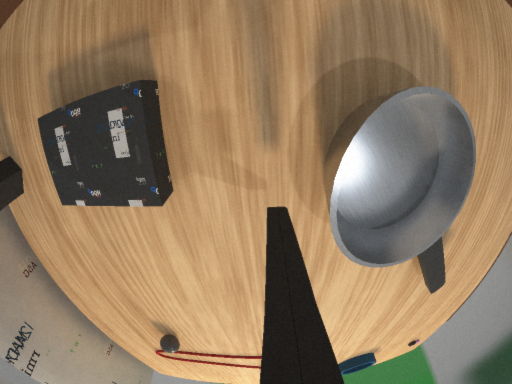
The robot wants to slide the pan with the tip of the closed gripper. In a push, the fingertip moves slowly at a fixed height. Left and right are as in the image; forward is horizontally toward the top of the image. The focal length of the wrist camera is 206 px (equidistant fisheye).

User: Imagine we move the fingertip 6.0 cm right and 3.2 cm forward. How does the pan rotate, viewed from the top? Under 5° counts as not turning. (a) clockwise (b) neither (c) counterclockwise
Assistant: a

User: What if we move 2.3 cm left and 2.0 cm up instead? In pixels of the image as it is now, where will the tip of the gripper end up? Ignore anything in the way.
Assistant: [229, 233]

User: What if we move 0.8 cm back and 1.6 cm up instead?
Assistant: [278, 240]

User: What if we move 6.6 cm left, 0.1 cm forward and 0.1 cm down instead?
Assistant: [161, 206]

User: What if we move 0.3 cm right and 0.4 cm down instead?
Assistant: [280, 206]
